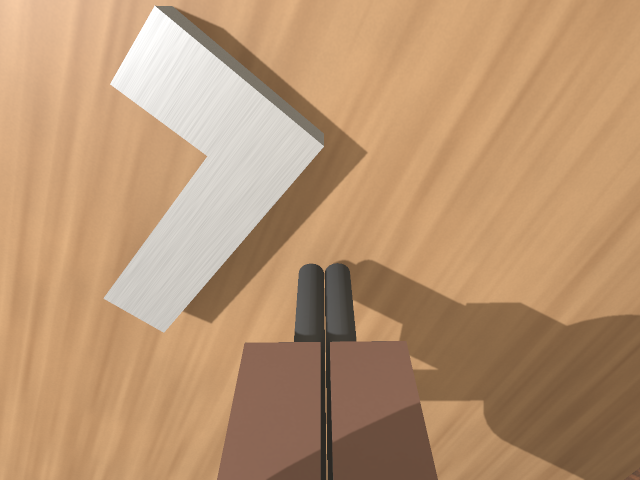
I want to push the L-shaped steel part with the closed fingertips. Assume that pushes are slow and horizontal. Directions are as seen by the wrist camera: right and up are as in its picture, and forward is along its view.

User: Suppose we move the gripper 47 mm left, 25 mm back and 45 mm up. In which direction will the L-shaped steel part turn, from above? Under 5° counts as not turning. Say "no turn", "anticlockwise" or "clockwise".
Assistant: anticlockwise
